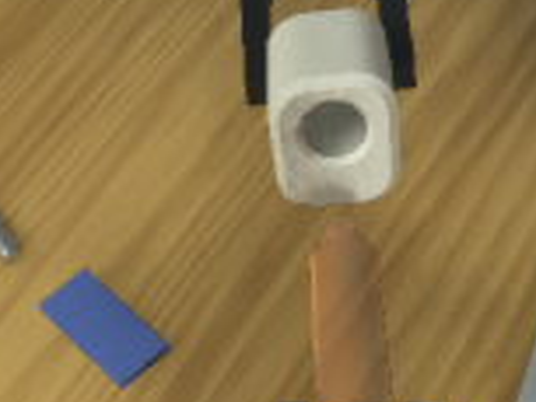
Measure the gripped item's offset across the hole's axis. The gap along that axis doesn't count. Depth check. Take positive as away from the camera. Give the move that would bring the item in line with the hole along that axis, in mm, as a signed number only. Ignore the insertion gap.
-2
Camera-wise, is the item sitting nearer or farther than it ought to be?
farther
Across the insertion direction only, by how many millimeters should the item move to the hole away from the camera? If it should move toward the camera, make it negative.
-2 mm
